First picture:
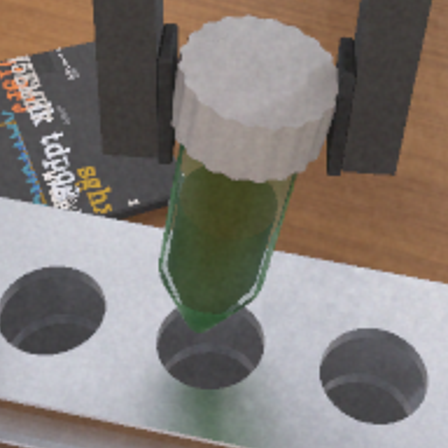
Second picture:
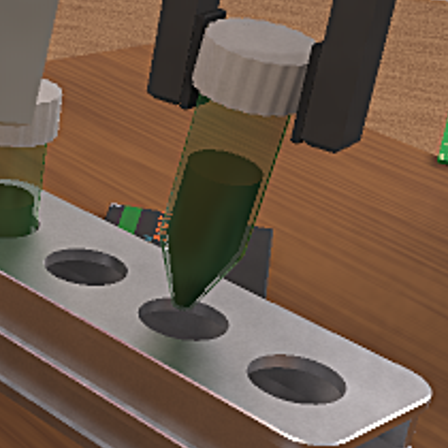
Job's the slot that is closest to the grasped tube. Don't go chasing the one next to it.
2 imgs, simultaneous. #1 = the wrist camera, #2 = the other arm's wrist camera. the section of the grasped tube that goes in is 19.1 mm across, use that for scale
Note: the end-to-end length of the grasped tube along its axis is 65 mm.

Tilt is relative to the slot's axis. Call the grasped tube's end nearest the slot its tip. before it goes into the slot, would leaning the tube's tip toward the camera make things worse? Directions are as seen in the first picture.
no

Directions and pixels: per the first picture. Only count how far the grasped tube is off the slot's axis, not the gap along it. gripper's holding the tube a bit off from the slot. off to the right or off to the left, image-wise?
to the left

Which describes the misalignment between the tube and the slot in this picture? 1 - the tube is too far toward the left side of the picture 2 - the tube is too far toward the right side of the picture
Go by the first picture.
1

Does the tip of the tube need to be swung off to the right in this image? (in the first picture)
Yes.

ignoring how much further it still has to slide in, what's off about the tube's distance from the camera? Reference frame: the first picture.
it's too far

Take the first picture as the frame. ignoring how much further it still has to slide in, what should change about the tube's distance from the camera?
make it closer

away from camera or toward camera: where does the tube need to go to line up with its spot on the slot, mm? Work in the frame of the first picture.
toward camera, 3 mm
